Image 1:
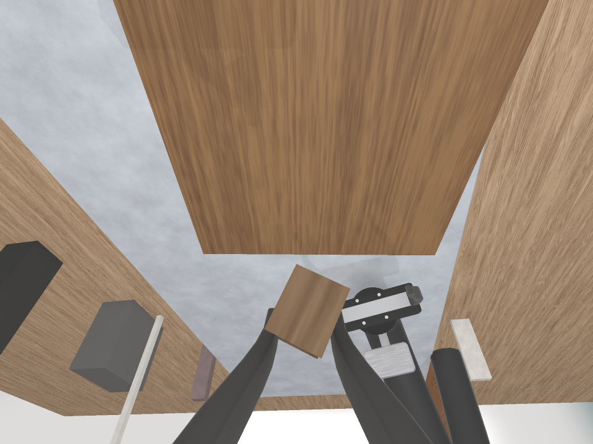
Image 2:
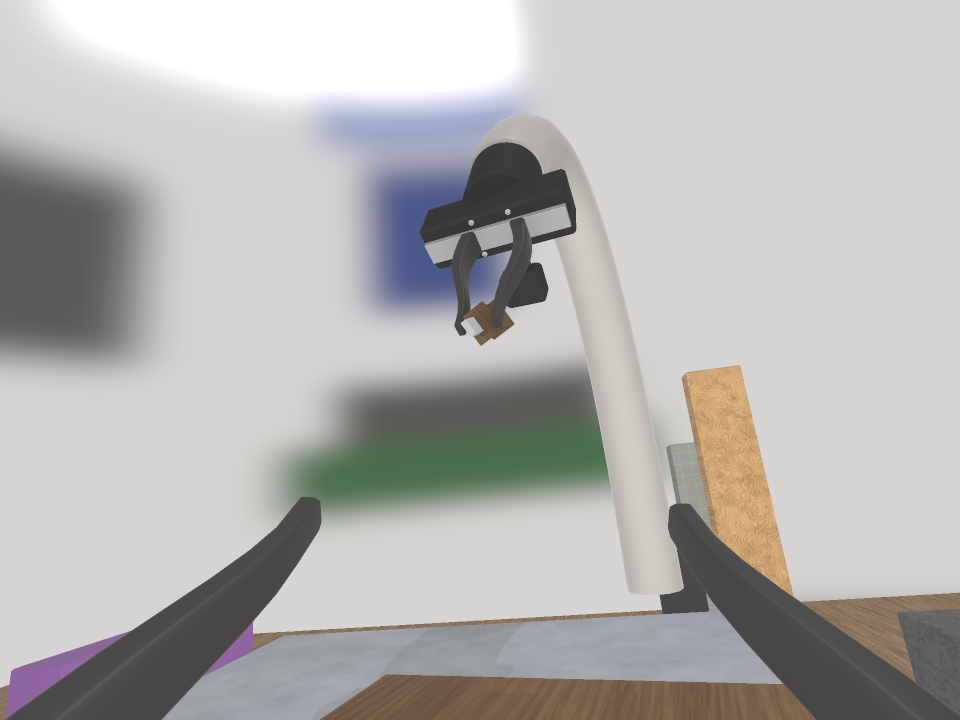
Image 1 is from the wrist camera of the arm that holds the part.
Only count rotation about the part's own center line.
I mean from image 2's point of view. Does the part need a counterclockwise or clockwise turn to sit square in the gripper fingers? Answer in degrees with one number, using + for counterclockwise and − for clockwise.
-25
